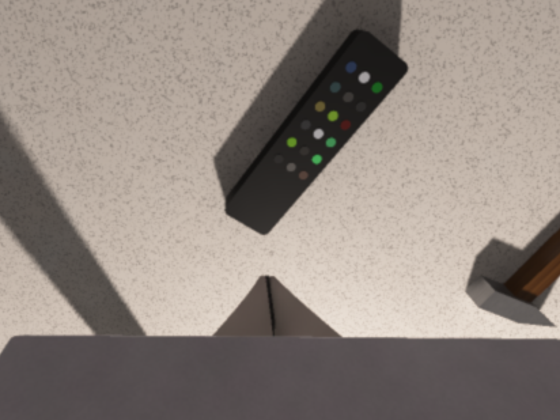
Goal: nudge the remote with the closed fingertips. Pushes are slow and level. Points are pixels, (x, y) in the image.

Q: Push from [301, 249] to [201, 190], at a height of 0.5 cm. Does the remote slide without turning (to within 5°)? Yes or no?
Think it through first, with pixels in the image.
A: In the image, it goes mostly left.
The center of mass is at [305, 142].
The push's line passes below the center of mass.
Pushing left, below the center of mass, turns it clockwise.
Answer: No
